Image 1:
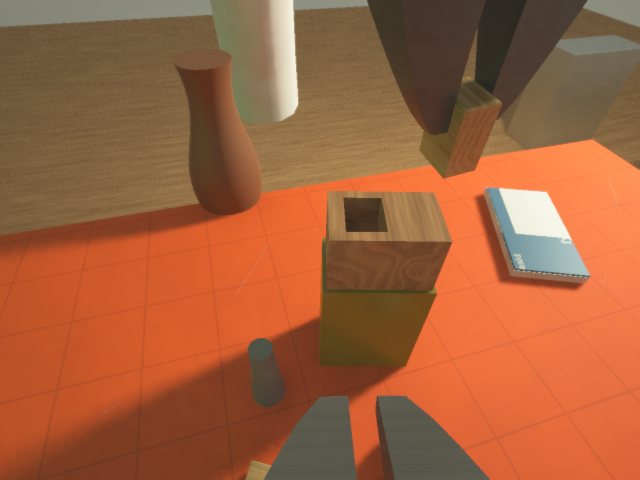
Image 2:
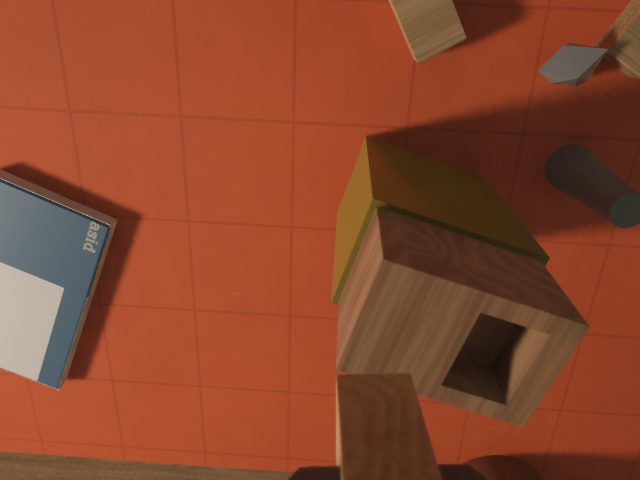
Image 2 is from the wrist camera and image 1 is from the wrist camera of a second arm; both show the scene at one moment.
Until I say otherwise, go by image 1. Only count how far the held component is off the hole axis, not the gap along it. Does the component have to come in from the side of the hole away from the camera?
Yes

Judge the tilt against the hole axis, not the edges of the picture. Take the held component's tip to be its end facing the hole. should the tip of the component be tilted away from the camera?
no

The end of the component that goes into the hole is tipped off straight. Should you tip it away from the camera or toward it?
toward

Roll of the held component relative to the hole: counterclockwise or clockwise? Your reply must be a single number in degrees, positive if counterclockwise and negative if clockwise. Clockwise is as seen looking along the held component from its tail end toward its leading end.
19

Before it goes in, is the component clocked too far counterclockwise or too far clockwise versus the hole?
counterclockwise
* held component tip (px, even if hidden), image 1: (445,161)
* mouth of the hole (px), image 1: (364,214)
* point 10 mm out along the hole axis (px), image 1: (367,197)
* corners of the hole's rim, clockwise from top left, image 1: (343,197), (381,198), (388,232), (345,231)
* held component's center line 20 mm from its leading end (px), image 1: (459,118)
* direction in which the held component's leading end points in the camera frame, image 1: [0.02, 0.63, 0.78]
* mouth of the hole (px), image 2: (494,360)
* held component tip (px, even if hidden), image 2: (371,413)
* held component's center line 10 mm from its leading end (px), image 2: (377,448)
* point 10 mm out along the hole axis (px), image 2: (504,387)
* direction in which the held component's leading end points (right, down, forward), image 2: [-0.01, -0.34, 0.94]
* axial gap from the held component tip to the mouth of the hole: 25.8 mm
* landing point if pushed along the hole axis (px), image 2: (368,339)
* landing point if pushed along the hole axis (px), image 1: (431,207)
